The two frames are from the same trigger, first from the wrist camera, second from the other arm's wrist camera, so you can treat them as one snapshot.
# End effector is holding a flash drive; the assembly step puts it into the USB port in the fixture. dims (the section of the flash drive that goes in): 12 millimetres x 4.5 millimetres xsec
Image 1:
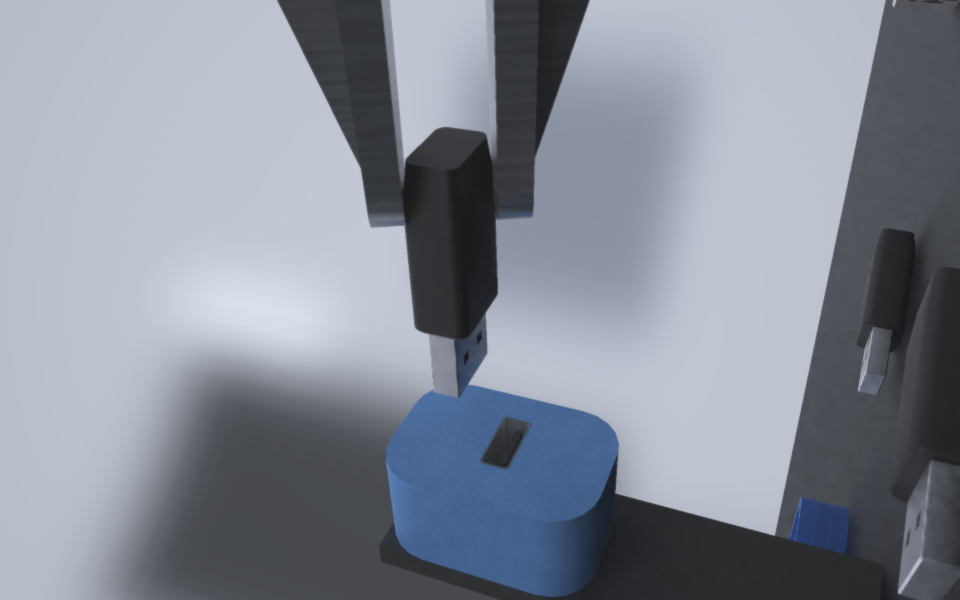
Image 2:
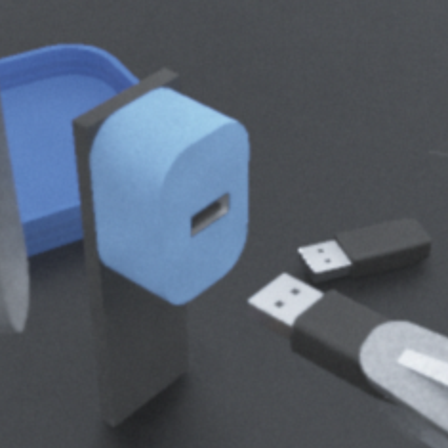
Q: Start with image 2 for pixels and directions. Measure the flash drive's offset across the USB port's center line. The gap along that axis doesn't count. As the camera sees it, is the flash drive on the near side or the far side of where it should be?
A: the near side
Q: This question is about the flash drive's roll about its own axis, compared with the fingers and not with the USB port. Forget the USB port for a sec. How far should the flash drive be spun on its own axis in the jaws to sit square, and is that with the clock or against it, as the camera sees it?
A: 25 degrees against the clock
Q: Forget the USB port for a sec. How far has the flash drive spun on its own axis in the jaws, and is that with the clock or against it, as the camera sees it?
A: 25 degrees with the clock
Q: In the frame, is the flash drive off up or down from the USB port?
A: down
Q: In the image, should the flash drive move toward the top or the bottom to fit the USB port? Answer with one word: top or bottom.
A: top
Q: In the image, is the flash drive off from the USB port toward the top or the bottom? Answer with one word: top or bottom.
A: bottom
